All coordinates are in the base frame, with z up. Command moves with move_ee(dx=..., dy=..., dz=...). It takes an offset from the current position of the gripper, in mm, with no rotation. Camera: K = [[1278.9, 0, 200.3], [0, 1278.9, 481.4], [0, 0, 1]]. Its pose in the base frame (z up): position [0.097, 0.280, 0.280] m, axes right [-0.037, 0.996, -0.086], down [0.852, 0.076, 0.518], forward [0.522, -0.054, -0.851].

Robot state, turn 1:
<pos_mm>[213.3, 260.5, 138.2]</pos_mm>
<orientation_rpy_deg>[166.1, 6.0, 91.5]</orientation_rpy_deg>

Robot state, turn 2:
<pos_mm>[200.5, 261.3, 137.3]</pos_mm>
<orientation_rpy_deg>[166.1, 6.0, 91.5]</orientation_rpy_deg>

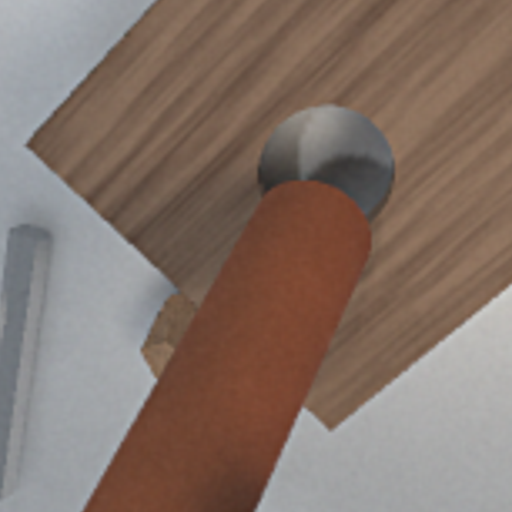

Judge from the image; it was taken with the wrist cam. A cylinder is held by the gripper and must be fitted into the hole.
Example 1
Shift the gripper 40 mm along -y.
move_ee(dx=0.0, dy=-40.0, dz=0.0)

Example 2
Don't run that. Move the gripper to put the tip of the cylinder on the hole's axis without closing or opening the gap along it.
move_ee(dx=-6.9, dy=1.4, dz=0.0)
